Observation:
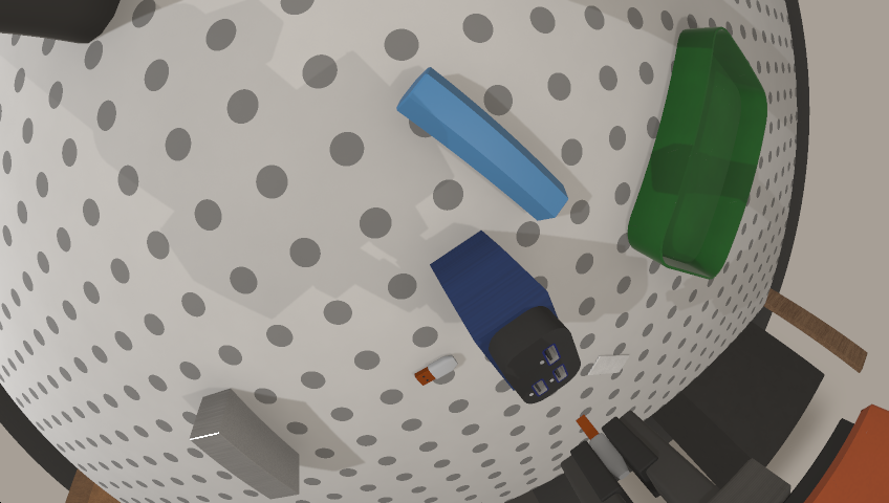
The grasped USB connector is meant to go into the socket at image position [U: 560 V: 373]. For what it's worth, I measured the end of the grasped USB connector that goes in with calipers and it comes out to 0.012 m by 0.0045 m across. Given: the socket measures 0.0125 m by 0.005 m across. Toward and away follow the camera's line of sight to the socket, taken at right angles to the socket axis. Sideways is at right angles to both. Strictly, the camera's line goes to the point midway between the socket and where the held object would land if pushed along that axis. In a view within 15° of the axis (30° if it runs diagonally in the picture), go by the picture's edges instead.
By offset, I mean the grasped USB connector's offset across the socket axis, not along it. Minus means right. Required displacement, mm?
-6 mm

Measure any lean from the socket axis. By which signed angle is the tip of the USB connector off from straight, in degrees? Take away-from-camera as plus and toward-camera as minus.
+5°
